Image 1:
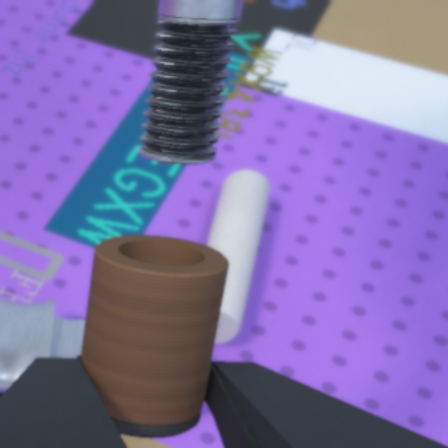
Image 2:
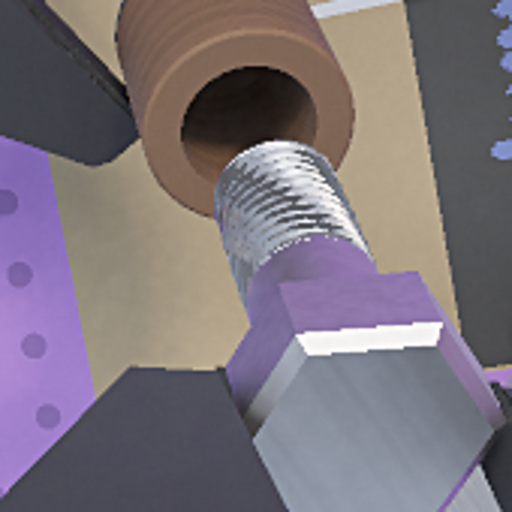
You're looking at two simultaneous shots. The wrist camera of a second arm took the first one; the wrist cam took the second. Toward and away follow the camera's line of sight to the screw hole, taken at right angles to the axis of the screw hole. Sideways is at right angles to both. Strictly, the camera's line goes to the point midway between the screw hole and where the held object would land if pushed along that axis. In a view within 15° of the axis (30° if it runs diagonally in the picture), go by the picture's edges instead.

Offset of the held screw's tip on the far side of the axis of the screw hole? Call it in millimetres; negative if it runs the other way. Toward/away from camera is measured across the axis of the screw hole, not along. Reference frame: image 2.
0
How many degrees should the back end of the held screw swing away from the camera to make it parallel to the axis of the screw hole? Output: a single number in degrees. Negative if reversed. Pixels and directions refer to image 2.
0
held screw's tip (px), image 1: (176, 156)
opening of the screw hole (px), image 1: (161, 252)
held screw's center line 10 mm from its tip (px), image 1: (188, 77)
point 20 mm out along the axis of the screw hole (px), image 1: (184, 101)
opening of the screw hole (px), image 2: (249, 129)
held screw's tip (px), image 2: (274, 195)
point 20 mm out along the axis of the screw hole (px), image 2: (289, 234)
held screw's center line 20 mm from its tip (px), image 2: (320, 314)
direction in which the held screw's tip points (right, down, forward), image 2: [0.05, -0.52, 0.85]
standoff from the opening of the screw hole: 13 mm
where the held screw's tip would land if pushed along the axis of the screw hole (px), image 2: (249, 129)
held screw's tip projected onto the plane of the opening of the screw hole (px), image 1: (161, 252)
